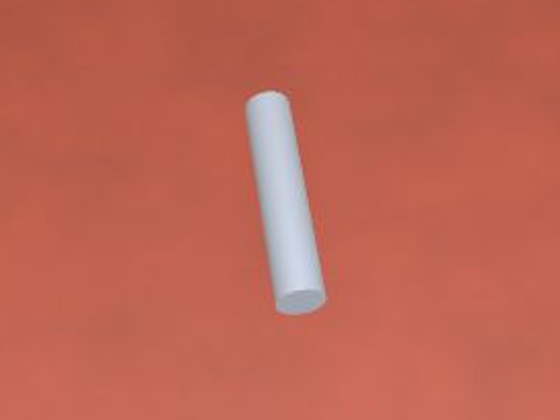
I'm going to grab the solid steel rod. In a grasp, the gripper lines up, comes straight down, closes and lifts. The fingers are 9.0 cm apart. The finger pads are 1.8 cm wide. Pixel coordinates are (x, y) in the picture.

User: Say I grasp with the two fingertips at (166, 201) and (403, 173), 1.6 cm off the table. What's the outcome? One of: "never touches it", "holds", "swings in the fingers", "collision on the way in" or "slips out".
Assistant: slips out
